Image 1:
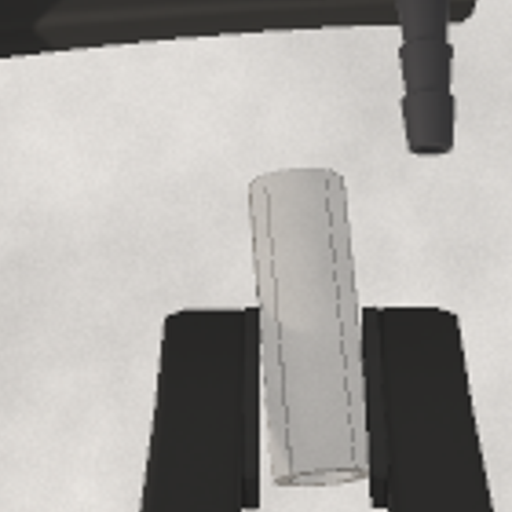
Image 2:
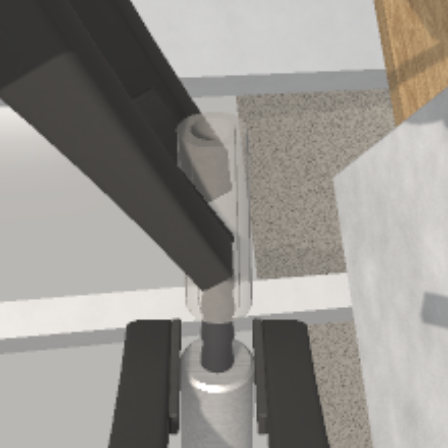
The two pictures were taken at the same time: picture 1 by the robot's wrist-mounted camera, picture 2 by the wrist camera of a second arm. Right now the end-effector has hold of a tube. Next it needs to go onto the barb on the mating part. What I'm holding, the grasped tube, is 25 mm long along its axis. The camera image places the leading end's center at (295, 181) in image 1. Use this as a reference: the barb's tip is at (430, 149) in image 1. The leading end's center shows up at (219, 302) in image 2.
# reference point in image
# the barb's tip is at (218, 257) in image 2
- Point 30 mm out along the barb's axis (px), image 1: (446, 503)
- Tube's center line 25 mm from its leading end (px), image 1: (323, 474)
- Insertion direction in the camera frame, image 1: [0.00, -0.90, 0.44]
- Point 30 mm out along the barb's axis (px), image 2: (219, 71)
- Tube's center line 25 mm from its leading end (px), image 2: (212, 131)
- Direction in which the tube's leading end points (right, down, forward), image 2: [0.04, 0.93, 0.37]
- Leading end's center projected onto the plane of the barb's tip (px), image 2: (219, 319)
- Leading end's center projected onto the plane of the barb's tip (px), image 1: (295, 150)
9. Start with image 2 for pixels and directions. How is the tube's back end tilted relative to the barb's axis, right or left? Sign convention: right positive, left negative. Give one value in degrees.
-2
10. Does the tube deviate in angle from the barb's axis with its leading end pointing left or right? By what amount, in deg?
Right, 2 degrees
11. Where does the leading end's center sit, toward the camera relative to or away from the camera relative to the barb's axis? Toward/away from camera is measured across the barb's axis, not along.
Toward
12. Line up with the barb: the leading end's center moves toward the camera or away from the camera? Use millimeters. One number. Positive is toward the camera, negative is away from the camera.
-12.2
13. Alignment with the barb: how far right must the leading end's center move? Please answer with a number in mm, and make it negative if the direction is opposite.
-0.2
